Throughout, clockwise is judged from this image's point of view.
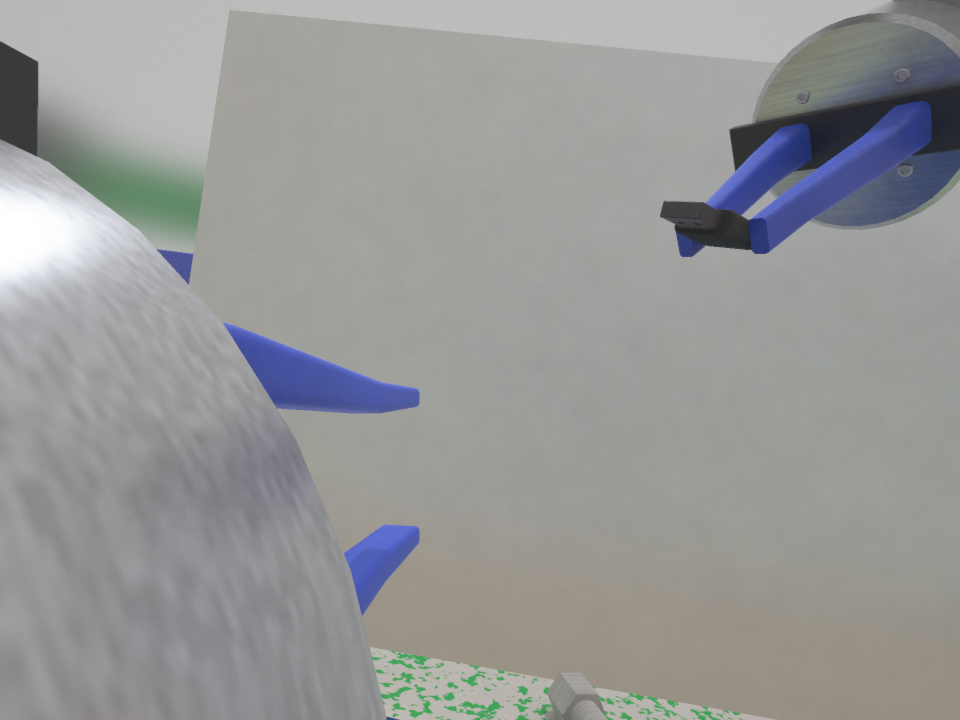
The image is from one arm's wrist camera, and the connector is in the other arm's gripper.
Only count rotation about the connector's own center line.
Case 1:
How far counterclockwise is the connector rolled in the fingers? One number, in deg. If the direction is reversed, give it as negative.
-8
